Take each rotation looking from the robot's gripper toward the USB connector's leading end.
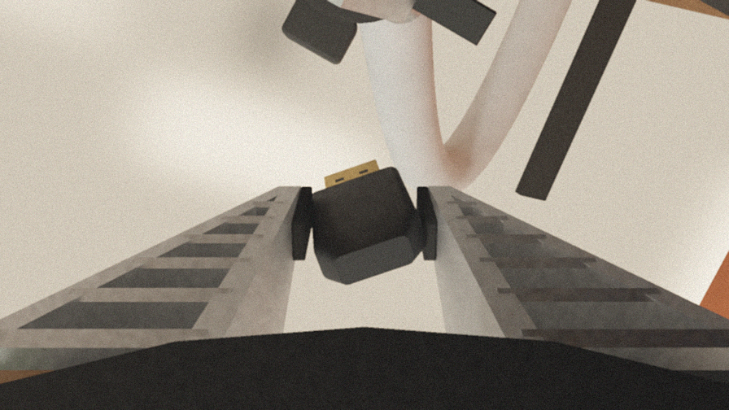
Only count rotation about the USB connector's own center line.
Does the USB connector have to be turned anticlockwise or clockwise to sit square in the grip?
Clockwise
